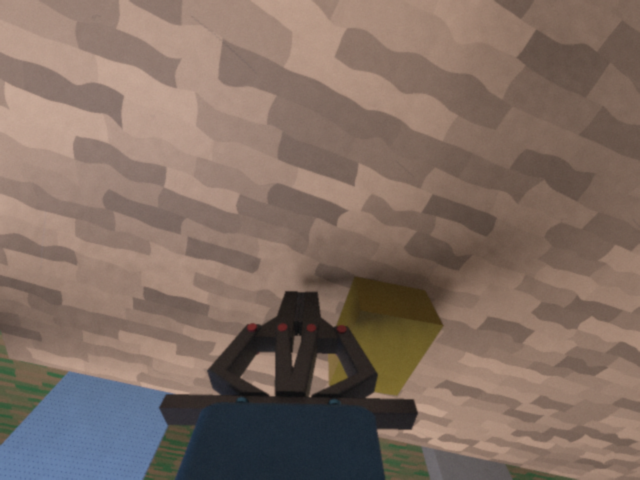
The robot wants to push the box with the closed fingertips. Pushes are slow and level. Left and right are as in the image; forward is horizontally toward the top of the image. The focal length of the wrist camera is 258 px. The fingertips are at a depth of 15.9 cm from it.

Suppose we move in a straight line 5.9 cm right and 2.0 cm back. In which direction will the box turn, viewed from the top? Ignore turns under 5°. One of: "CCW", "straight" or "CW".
CW
